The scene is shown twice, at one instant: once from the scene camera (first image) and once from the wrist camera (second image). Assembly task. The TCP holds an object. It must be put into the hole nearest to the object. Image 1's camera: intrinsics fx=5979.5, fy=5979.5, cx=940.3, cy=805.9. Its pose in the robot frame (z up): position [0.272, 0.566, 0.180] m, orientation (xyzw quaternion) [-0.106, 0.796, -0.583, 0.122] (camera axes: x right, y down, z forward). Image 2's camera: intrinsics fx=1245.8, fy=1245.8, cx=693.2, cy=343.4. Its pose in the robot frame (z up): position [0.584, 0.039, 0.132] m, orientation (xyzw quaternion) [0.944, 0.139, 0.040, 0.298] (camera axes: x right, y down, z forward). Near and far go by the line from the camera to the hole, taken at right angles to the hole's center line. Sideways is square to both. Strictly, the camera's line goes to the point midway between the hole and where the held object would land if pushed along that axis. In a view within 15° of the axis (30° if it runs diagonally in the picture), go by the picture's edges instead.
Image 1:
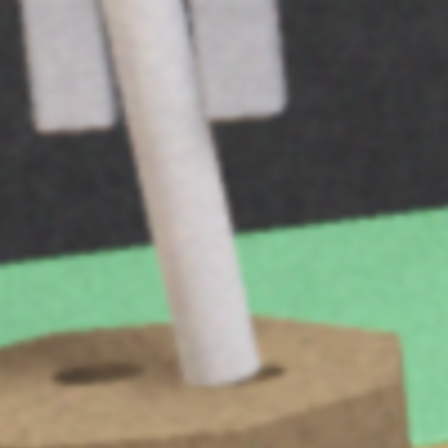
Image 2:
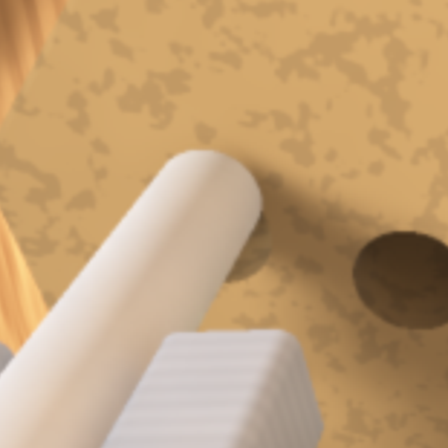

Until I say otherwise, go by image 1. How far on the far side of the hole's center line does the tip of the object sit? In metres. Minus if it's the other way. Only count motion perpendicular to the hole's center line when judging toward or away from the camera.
-0.0038
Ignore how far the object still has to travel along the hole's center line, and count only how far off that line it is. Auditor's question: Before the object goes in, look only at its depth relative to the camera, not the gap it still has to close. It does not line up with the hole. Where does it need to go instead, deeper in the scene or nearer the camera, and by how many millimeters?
Deeper in the scene, 3.8 mm
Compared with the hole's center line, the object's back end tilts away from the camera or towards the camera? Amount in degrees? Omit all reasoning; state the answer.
towards, 5°
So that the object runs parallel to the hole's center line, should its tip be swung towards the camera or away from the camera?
towards
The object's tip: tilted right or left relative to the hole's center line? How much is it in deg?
right, 6°
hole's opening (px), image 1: (239,374)
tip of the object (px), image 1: (221,372)
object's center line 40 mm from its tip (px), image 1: (146,23)
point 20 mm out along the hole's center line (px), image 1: (220,197)
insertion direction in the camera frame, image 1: [0.07, 0.95, 0.29]
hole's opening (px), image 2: (211,232)
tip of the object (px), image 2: (209,197)
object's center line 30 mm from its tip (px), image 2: (86,383)
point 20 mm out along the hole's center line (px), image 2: (122,368)
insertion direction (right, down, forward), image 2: [0.01, -0.57, 0.82]
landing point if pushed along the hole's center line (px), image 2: (214,190)
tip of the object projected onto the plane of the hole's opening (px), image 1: (223,383)
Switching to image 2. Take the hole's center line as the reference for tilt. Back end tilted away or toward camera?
toward
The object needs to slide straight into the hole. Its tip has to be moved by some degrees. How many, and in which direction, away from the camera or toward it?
7 degrees, toward the camera.
